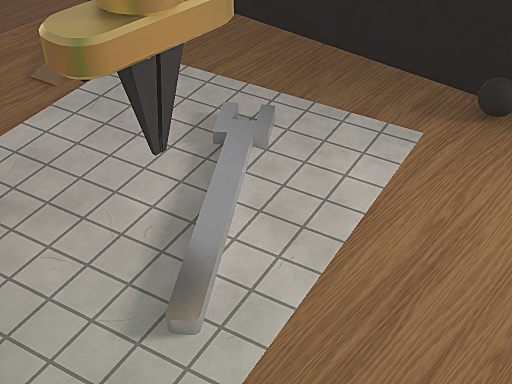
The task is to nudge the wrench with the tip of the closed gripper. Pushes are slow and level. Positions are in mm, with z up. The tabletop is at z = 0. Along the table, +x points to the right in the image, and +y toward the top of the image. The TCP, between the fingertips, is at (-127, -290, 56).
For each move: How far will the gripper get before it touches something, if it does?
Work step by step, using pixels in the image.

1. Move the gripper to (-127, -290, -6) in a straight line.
Path of the gripper's tip: (159, 152) to (166, 210)
Height above the table: 56 mm to -6 mm
After 57 mm, a finger hits the table at (166, 203).
Answer: About 57 mm
